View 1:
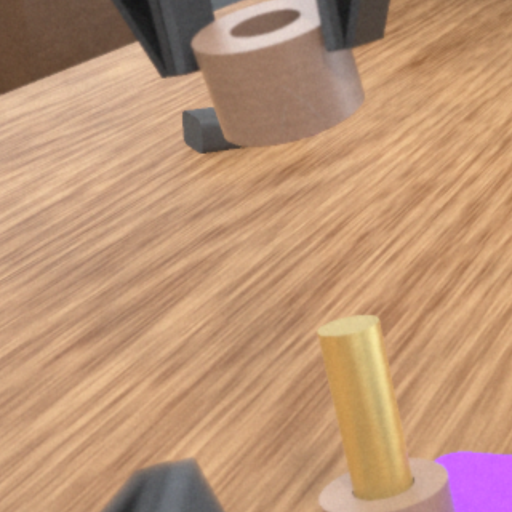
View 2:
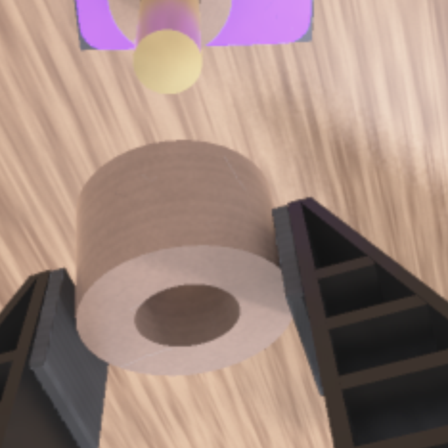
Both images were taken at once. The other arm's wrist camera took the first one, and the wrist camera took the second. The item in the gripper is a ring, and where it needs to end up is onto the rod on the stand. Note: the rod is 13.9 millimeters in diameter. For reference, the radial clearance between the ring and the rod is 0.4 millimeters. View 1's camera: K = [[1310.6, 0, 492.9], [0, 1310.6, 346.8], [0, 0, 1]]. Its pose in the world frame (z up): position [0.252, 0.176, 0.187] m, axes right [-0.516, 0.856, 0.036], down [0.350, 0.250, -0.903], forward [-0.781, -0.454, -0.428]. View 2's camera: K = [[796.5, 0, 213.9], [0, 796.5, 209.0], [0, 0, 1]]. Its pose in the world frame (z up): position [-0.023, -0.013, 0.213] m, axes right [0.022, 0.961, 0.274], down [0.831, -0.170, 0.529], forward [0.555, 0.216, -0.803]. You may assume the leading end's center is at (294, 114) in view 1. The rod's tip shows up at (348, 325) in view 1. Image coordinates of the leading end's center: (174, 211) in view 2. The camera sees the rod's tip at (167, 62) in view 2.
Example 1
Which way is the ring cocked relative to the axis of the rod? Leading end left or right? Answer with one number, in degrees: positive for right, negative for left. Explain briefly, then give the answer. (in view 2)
Leading end at (174, 211)
10 mm back along its center line: (181, 262)
If it were straight, that would be at (174, 250)
The difference has a component of 7.1 px right
At about 6.95 px/mm, that's 7.1 / 6.95 = 1.0 mm
Its tail end leans asin(1.0 / 10) = 6° that way, so its leading end points left
So: -6
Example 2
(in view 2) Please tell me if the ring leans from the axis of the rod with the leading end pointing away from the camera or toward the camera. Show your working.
If it were straight, the ring would be seen about 34° from end-on
It's seen about 47° from end-on
Its tail end leans 47 - 34 = 13° away from the camera, so its leading end points toward the camera
So: Toward
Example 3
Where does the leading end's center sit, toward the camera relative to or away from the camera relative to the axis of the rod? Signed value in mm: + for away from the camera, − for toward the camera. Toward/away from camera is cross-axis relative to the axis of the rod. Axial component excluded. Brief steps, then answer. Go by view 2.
View 2: leading end at (174, 211), rod at (167, 62)
View 1: leading end at (294, 114), rod at (348, 325)
Let g be the gap along the axis, d the offset away from view 2's camera, and s the offset to the right in view 2
s ≈ 2.0 mm
In view 2 it looks 22.4 mm out along the axis: 0.4 g + 0.92 d - 0.01 s = 22.4
In view 1 it looks 44.7 mm out along the axis: 0.96 g - 0.19 d - 0.19 s = 44.7
Solving: g = 47.7 mm, d = 3.6 mm
So: 3.6
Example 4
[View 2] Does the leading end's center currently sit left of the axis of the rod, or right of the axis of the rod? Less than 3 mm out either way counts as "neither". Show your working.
Leading end at (174, 211), rod at (167, 62)
Gap along the axis ≈ 47.6 mm
Pushed straight on, it lands at (176, 81)
Its miss has a component of 9.7 px right
Scale that way ≈ 4.97 px/mm
Offset = 9.7 / 4.97 = 2.0 mm
So: neither
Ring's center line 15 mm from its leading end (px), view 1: (272, 45)
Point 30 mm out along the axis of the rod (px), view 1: (319, 192)
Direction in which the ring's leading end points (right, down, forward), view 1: [0.22, 0.82, 0.53]
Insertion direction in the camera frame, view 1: [0.17, 0.94, 0.31]
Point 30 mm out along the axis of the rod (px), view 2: (164, 134)
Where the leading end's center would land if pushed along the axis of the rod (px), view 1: (342, 331)
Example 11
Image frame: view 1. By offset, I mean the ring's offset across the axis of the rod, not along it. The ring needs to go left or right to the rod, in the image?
Right
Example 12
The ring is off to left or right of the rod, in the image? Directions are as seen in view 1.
Left
